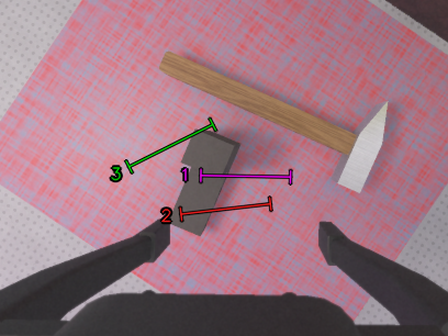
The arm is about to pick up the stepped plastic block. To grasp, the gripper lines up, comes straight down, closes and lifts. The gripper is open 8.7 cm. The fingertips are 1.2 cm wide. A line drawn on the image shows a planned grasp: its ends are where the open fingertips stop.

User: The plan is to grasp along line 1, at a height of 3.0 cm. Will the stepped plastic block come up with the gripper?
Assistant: No.
